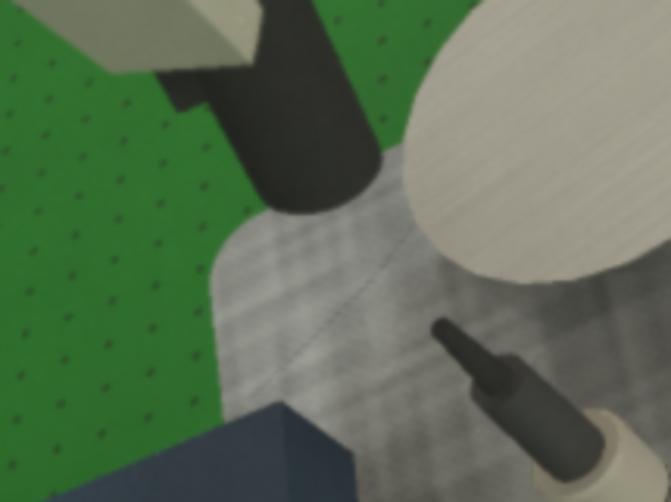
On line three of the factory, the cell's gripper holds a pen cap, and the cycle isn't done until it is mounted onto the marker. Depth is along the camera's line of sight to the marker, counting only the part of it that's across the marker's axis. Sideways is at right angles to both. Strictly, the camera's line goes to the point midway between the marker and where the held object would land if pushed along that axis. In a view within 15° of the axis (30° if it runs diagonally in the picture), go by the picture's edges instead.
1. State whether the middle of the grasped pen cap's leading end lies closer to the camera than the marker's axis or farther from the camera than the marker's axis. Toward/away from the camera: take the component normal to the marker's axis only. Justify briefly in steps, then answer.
Leading end at [321, 173], marker at [439, 326]
Gap along the axis ≈ 23.8 mm
Pushed straight on, it lands at [489, 335]
Its miss has a component of 41.6 px closer to the camera
Scale that way ≈ 6.91 px/mm
Offset = 41.6 / 6.91 = 6.0 mm
=> closer

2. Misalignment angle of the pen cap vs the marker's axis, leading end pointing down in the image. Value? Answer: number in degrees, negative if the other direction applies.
+16

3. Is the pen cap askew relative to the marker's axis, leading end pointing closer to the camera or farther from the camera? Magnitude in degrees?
6° farther
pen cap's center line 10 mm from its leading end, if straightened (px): [236, 92]
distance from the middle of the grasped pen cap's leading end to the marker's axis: 6.5 mm
